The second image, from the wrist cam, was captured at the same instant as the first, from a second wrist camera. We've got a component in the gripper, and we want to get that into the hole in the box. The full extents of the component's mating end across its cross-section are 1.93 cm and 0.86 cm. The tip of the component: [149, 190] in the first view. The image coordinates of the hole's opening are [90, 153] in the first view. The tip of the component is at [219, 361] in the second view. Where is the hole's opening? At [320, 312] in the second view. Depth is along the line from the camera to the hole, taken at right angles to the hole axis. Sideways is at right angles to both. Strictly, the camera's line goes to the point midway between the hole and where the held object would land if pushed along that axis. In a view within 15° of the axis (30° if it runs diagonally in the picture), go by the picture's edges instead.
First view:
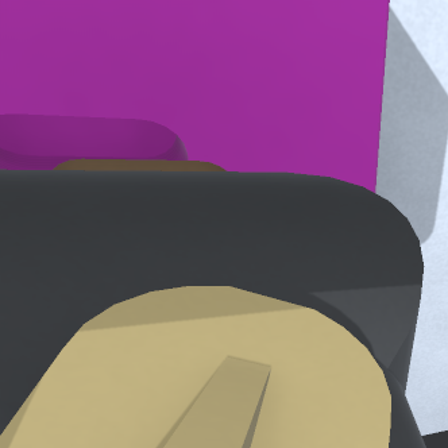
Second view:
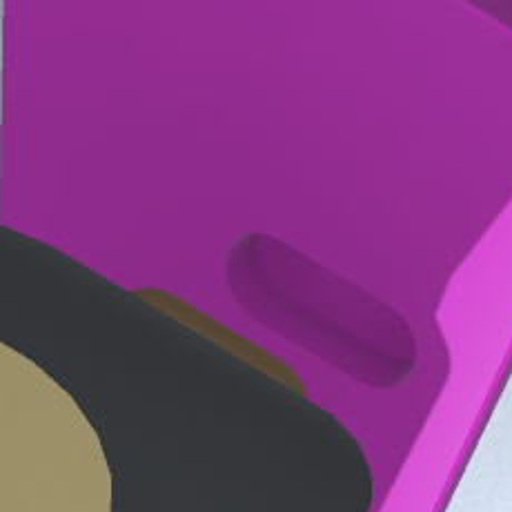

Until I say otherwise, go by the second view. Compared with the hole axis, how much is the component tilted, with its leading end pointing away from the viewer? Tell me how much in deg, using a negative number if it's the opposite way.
0

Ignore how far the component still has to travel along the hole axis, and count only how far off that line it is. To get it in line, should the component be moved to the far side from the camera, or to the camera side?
To the camera side, 4.3 mm.

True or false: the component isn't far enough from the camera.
False

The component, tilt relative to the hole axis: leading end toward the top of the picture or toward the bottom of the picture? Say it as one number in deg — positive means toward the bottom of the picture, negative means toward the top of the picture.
0
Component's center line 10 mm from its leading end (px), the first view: [172, 249]
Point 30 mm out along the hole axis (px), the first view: [151, 336]
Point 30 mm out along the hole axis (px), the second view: [135, 487]
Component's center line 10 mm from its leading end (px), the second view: [154, 417]
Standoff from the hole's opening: 10.1 mm
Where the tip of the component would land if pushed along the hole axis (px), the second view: [274, 311]
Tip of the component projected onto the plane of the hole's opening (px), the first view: [129, 134]

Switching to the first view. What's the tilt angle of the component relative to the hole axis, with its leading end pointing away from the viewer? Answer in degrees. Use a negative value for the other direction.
0
